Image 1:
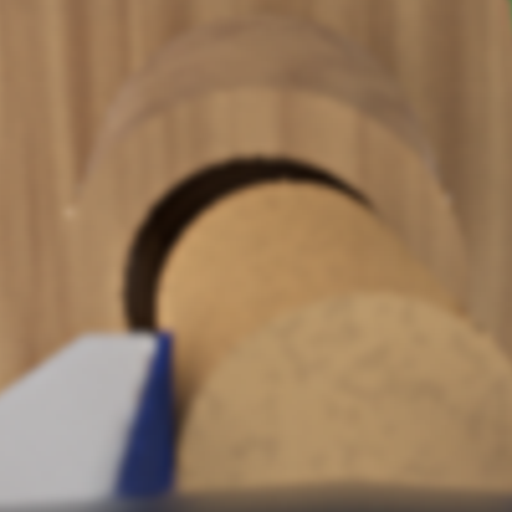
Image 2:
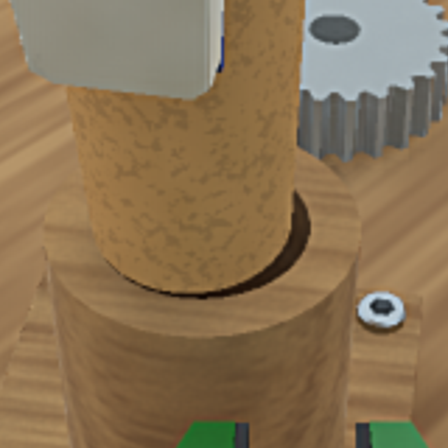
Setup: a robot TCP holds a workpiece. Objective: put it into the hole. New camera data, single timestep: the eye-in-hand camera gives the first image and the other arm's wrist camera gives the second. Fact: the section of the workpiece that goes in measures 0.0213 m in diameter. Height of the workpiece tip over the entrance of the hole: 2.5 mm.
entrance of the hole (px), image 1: (262, 293)
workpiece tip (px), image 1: (287, 309)
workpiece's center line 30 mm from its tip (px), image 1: (341, 427)
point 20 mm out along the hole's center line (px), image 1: (262, 365)
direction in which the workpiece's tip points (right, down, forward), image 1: [-0.14, -0.22, 0.97]
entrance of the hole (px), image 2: (203, 223)
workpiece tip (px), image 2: (192, 216)
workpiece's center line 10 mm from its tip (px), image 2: (187, 144)
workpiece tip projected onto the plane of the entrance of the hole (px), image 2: (192, 235)
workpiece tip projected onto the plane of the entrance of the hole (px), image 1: (286, 301)
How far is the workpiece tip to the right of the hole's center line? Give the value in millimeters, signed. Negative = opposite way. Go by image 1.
1.9
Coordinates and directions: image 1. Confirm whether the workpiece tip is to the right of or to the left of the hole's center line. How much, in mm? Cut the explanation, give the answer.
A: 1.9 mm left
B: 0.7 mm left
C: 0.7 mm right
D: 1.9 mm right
D
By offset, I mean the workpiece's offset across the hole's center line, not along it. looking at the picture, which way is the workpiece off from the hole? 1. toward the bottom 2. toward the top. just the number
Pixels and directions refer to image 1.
1
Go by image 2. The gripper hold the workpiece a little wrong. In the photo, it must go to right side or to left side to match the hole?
Right side
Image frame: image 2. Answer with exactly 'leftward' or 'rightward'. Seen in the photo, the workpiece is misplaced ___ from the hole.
leftward
